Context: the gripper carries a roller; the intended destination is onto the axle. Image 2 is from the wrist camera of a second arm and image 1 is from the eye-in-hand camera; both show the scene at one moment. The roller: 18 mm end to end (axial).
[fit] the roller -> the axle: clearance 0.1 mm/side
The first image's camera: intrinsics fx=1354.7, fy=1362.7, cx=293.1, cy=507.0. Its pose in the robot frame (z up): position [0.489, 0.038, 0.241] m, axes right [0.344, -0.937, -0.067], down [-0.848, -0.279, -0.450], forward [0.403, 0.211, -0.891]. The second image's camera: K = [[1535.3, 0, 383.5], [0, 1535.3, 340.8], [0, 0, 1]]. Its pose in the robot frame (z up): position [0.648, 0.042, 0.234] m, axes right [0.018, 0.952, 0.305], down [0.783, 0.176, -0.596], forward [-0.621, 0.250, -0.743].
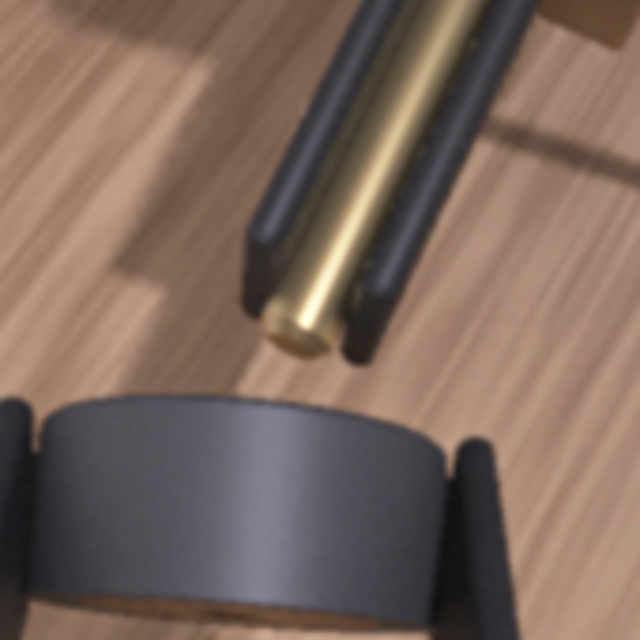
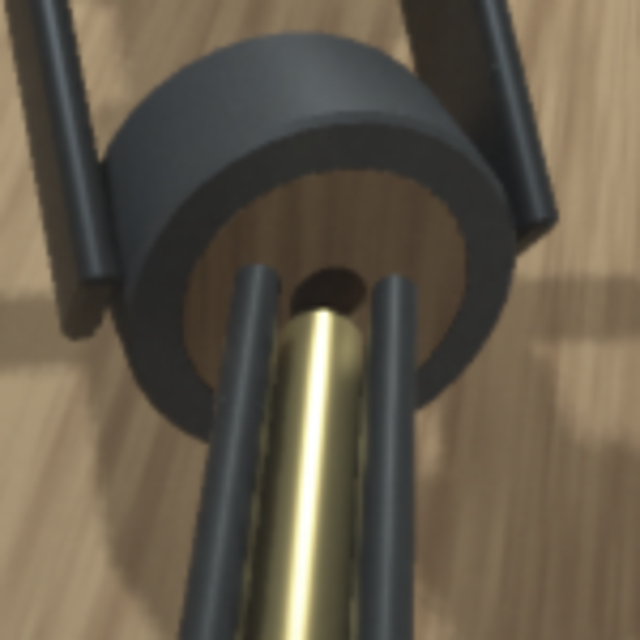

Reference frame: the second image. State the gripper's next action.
Tilt the roller's rear end 21° right and 4° closer to the camera, pivoting on its leading end. Shift the roller 4 mm closer to the camera. Then guide it straight on.
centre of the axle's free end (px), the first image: x=290, y=346
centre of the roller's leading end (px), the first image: x=245, y=439
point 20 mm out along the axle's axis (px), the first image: x=205, y=522
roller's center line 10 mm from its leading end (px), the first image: x=237, y=537
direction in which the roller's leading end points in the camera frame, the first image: [0.08, -0.99, 0.14]
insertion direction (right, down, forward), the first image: [0.42, -0.88, 0.21]
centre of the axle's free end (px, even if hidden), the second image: x=322, y=336
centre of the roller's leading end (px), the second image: x=328, y=300
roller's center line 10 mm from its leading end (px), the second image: x=299, y=247
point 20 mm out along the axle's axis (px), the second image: x=332, y=212
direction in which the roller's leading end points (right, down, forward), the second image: [0.33, 0.58, -0.74]
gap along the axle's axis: 10 mm
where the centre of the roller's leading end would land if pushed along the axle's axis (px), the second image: x=323, y=365
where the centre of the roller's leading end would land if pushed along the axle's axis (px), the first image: x=285, y=356
